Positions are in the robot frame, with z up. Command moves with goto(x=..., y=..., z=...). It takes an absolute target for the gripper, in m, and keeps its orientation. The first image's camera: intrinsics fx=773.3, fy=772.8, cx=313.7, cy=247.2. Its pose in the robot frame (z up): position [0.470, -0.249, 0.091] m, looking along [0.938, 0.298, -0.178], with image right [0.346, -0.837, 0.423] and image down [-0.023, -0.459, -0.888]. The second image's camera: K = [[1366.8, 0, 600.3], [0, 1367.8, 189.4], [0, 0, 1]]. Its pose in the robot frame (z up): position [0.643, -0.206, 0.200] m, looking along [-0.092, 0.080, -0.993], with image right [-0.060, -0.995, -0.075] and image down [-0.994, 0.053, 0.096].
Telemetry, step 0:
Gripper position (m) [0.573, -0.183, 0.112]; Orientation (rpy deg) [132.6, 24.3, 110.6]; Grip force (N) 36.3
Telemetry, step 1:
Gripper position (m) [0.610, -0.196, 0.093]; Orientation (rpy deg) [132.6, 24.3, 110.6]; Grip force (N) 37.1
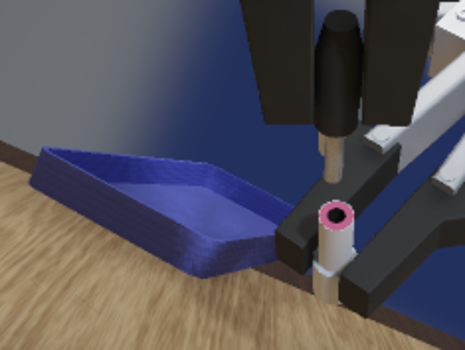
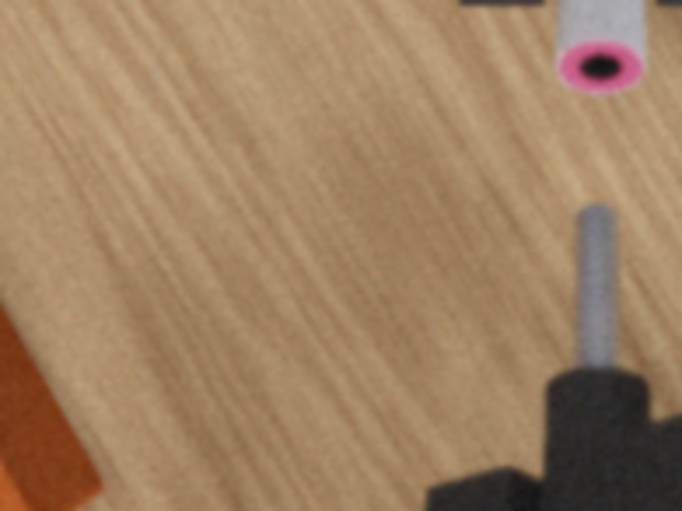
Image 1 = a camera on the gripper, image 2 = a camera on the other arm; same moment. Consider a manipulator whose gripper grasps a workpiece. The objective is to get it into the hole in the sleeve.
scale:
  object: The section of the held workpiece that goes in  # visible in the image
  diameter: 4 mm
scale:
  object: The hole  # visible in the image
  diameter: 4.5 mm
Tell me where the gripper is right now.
[0.610, -0.196, 0.093]
